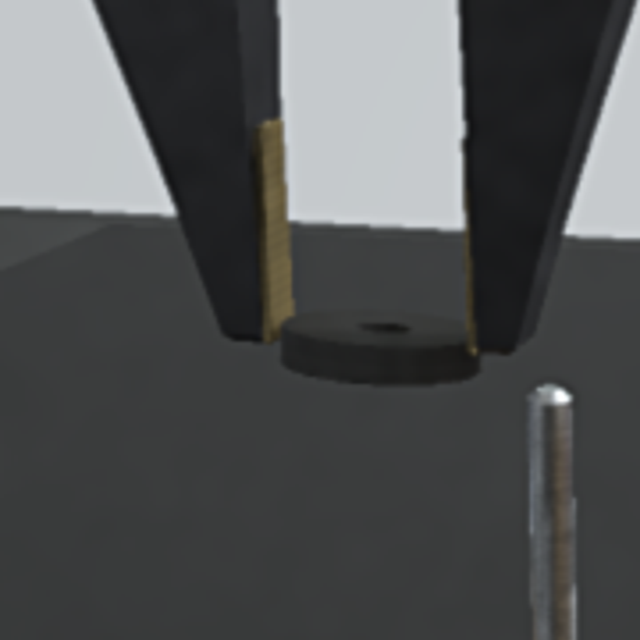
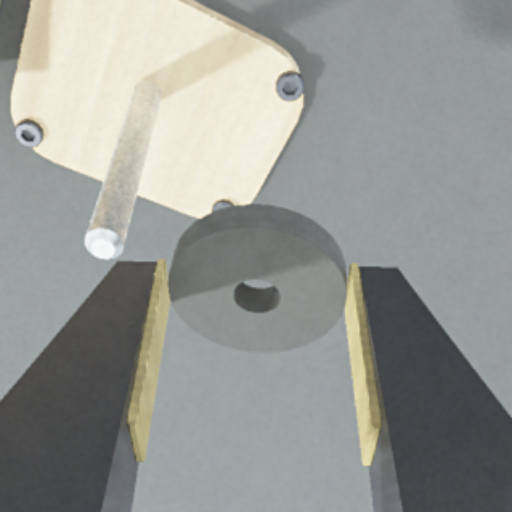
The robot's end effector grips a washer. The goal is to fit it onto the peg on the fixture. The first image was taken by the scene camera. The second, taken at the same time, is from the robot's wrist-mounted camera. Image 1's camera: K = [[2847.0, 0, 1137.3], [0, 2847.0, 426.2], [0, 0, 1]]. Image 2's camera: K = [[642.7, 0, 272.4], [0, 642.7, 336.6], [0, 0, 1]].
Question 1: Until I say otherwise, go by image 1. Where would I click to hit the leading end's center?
(381, 366)
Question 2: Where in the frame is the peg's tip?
(549, 389)
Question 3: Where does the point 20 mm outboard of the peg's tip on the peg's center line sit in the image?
(546, 251)
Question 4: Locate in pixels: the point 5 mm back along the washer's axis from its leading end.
(383, 331)
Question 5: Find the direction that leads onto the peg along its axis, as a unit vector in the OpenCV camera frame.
[-0.03, 0.97, 0.26]
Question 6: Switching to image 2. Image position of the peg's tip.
(102, 248)
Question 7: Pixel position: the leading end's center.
(259, 271)
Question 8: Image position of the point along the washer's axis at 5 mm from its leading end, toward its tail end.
(257, 294)
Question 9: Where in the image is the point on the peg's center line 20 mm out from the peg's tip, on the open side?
(76, 339)
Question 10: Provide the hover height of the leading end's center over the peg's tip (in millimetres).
1.4 mm
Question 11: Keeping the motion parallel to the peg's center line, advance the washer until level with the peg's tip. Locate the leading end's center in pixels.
(259, 266)
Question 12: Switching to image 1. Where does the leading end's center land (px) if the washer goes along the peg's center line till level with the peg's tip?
(382, 375)
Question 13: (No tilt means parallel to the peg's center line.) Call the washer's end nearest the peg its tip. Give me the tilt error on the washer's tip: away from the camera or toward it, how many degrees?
Toward the camera, 3°
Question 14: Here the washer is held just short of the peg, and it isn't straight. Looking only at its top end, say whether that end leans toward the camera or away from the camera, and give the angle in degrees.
Away from the camera, 3°
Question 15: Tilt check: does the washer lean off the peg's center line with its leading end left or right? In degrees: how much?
Left, 5 degrees
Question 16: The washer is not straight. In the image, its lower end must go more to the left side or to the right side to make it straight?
right
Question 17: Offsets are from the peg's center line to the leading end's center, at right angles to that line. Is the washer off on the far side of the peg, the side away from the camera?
Yes
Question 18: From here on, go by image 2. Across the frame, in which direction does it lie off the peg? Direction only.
right
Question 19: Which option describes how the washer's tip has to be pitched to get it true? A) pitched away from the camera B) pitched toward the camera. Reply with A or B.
A
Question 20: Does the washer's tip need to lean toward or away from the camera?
It needs to lean away from the camera.
